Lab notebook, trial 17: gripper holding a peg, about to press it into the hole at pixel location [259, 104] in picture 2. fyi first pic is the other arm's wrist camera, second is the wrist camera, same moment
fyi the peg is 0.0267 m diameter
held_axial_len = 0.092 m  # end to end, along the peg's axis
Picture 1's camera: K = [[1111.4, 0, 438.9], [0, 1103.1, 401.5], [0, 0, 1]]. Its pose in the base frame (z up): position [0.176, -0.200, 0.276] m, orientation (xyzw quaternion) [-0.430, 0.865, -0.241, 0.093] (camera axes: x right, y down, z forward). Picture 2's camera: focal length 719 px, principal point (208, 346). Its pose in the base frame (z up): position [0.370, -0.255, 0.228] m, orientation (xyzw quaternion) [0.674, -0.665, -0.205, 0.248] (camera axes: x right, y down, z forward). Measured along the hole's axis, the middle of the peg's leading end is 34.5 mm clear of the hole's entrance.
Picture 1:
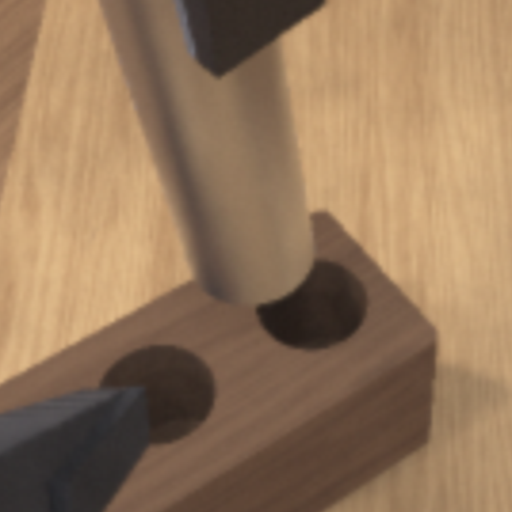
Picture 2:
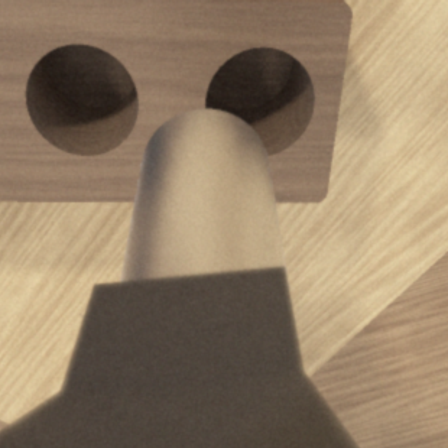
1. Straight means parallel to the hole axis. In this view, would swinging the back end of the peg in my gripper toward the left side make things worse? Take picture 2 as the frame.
Yes
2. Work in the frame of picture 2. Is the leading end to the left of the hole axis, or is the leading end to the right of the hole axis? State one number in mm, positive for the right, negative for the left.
-15
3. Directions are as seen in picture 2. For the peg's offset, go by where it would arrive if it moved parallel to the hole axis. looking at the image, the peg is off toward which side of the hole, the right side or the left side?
the left side
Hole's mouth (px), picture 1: (312, 303)
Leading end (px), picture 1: (251, 252)
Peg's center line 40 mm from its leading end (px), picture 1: (218, 121)
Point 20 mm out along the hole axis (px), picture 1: (307, 253)
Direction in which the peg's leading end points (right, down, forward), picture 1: [-0.01, 0.47, 0.88]
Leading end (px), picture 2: (205, 172)
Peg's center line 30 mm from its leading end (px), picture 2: (204, 244)
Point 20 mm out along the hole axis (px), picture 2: (269, 135)
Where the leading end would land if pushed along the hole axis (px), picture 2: (198, 114)
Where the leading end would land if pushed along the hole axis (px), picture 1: (265, 341)
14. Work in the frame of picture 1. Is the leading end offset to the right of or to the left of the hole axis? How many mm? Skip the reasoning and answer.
Left, 12 mm
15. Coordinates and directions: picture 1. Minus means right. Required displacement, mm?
-12 mm
